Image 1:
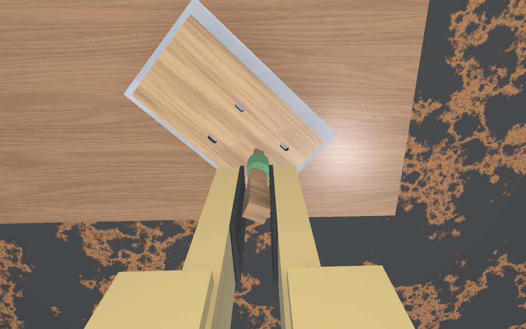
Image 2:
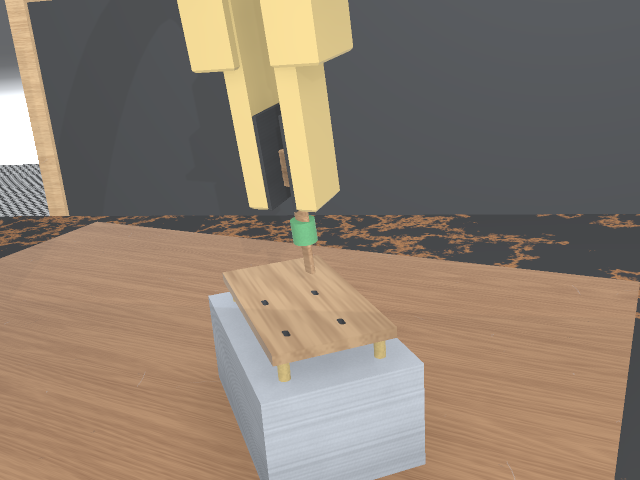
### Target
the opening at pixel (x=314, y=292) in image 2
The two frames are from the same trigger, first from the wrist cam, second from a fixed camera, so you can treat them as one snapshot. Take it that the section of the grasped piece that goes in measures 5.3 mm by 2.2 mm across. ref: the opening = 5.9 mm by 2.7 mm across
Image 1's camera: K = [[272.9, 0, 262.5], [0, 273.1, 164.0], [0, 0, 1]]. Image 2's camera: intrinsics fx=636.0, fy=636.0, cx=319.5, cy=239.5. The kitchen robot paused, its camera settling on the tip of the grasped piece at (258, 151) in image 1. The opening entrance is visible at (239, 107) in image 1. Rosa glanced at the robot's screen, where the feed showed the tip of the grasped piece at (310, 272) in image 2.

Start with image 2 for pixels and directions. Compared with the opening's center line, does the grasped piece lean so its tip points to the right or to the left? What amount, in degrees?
right, 4.2°
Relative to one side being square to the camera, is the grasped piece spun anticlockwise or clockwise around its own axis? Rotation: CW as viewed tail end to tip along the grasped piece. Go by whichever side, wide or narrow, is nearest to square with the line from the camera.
anticlockwise
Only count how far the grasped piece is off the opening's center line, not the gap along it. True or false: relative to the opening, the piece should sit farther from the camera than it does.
True
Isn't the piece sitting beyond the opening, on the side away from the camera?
No
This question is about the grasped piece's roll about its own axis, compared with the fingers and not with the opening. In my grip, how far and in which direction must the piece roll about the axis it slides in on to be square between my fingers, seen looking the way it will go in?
25.2° counterclockwise
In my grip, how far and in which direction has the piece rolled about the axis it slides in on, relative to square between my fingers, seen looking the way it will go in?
25.2° clockwise
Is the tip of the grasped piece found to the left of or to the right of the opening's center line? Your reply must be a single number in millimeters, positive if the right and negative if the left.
-1.2
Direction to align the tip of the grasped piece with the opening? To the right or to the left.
right
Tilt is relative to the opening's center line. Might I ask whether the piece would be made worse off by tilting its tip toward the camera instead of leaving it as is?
No
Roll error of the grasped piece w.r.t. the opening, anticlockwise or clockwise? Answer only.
anticlockwise
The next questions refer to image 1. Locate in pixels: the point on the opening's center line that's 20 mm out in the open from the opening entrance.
(237, 112)
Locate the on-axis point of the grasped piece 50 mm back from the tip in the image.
(256, 207)
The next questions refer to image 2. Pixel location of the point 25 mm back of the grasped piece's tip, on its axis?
(301, 217)
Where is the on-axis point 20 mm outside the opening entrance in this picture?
(311, 252)
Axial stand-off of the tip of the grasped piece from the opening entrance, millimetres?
19.0 mm
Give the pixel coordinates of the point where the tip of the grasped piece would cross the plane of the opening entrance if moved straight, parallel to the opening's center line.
(313, 313)
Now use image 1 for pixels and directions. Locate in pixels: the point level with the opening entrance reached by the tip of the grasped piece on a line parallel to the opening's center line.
(258, 142)
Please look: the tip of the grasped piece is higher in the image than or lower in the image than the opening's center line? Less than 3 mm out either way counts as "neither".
lower
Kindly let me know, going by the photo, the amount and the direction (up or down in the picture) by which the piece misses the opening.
Down, 19.7 mm
